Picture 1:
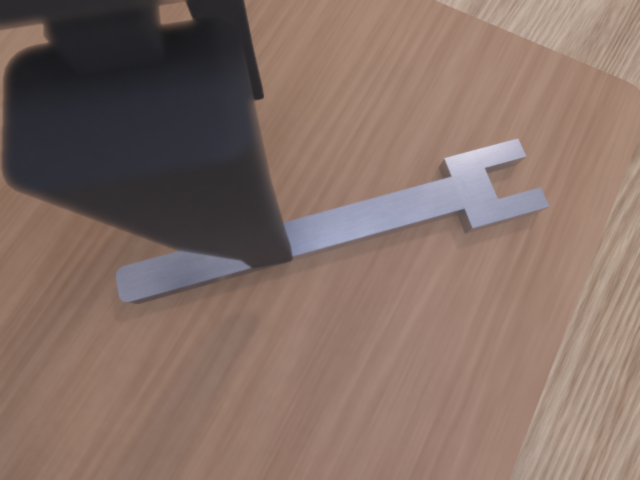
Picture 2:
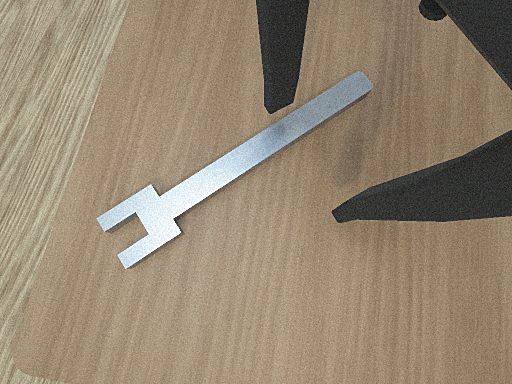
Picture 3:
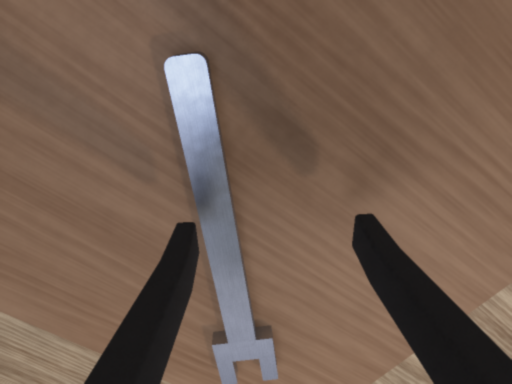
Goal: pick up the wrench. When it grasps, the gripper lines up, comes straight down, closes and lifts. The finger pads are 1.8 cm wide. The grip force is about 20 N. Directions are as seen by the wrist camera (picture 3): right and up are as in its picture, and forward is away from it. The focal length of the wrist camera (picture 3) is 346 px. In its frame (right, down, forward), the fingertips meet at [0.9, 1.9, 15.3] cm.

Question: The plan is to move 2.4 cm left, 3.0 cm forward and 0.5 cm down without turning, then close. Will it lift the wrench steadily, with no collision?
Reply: Yes

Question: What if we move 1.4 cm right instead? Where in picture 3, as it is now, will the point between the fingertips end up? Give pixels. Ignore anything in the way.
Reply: [308, 235]

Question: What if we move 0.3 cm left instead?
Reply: [267, 235]
